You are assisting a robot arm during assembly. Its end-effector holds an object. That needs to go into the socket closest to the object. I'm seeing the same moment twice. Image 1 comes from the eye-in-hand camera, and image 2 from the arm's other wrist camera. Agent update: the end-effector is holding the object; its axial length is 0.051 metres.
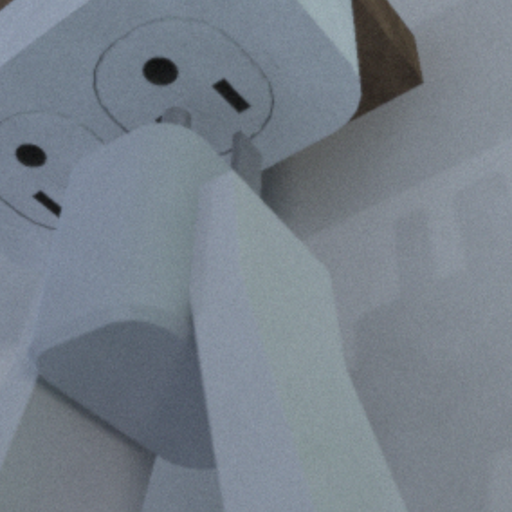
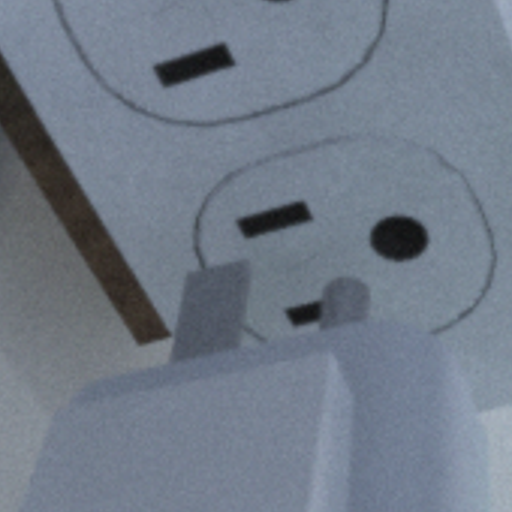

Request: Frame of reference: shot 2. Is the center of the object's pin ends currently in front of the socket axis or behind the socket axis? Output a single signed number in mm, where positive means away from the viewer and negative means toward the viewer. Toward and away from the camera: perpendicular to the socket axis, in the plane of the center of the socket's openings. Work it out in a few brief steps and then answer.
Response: Shot 2: tip at (290, 304), socket at (344, 253)
Shot 1: tip at (198, 139), socket at (183, 94)
Let g be the gap along the axis, d the offset away from shot 2's camera, and s the offset to the right in shot 2
s ≈ -4.9 mm
In shot 2 it looks 5.5 mm out along the axis: 0.63 g + 0.77 d + 0.02 s = 5.5
In shot 1 it looks 6.9 mm out along the axis: 0.63 g - 0.28 d - 0.73 s = 6.9
Solving: g = 6.2 mm, d = 2.2 mm
Answer: 2.2

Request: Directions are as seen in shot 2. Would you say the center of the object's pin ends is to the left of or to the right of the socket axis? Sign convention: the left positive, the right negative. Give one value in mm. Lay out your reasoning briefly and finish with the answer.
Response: Tip at (290, 304), socket at (344, 253)
Gap along the axis ≈ 6.3 mm
Pushed straight in, it lands at (295, 264)
Its miss has a component of 47.8 px to the left
Scale that way ≈ 9.8 px/mm
Offset = 47.8 / 9.8 = 4.9 mm
Answer: 4.9

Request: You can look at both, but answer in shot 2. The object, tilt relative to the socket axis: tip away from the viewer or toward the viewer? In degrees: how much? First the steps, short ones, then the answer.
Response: If it were straight, the object would be seen about 41° from end-on
It's seen about 41° from end-on
Its rear end leans 41 - 41 = 0°
Answer: 0°

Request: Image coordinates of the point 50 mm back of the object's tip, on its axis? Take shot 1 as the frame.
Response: (170, 400)

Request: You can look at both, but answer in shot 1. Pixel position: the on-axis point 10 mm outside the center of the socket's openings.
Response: (177, 133)

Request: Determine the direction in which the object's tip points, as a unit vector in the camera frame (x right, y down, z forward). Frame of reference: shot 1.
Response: [0.02, -0.69, 0.73]

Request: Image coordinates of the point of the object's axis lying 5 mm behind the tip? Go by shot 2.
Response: (287, 338)

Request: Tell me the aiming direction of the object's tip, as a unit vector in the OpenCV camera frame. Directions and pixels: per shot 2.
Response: [0.02, -0.69, 0.73]

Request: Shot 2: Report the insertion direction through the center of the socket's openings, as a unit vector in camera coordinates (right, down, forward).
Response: [0.02, -0.69, 0.73]

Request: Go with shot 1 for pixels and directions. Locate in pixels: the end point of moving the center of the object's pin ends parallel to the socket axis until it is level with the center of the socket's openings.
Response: (201, 114)

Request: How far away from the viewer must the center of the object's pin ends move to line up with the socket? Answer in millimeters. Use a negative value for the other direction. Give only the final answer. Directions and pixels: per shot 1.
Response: -3.9

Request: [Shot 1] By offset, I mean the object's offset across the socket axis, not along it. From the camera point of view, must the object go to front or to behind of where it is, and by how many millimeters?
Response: To front, 3.9 mm
